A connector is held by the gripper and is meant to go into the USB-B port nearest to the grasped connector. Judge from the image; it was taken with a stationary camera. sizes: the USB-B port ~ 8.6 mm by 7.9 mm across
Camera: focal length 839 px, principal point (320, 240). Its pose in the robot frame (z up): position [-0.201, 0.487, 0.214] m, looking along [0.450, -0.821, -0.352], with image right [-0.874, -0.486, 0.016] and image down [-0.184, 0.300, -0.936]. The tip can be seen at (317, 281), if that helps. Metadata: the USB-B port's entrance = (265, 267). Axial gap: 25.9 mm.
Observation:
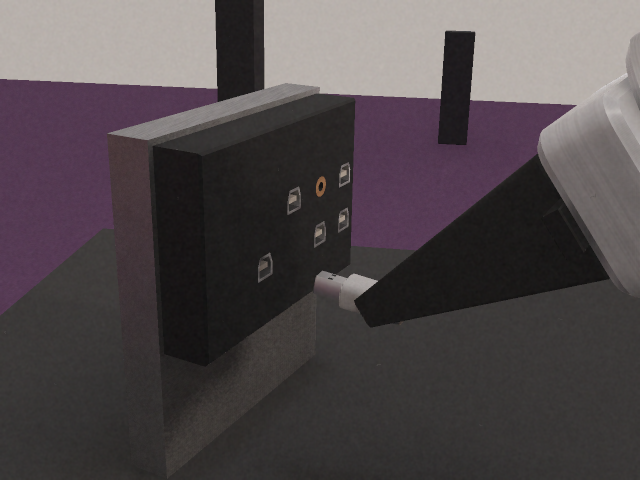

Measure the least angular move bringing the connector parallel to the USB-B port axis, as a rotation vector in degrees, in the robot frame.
[0, 7, -5]

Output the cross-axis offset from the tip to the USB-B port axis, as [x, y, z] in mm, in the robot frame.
[0.0, -2.1, -0.3]

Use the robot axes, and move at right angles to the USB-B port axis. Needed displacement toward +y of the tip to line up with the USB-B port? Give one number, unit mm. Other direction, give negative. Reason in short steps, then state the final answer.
Move toward the bottom of the picture ≈ -0.7 mm, along [0.00, 0.44, -0.90]
Move further from the camera ≈ 2.1 mm, along [0.00, -0.90, -0.44]
y: -0.7 × 0.44 + 2.1 × -0.9 = -2.2 mm
Final answer: -2.2

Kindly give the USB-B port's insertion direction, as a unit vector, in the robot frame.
[1.00, 0.00, 0.00]

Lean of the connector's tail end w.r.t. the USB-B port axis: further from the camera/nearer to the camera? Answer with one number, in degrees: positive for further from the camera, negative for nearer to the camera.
+7

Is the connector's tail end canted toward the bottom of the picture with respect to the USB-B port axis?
Yes

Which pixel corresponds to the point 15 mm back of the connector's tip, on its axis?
(353, 292)

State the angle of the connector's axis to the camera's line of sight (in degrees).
71°

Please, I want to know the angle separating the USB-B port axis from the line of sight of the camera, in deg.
60°

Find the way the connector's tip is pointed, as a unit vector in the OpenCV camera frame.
[-0.90, -0.27, 0.34]

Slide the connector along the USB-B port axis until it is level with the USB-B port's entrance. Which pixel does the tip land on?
(262, 268)

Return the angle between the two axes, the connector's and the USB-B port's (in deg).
8°
